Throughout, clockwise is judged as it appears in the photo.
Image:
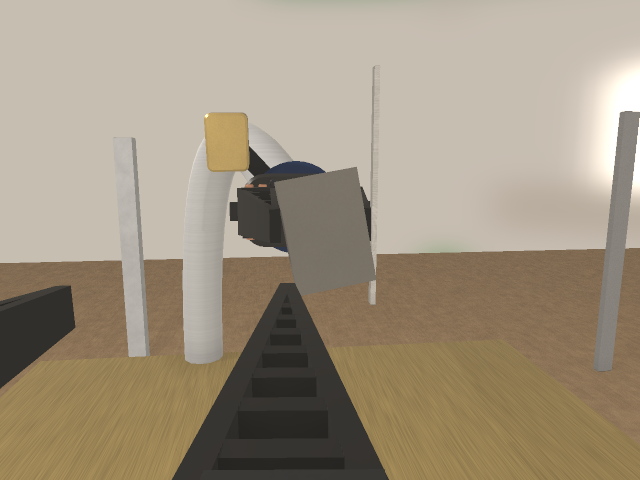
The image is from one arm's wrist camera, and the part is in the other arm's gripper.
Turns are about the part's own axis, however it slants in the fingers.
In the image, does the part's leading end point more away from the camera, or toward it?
toward
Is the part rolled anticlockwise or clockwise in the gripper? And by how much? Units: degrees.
anticlockwise, 10°
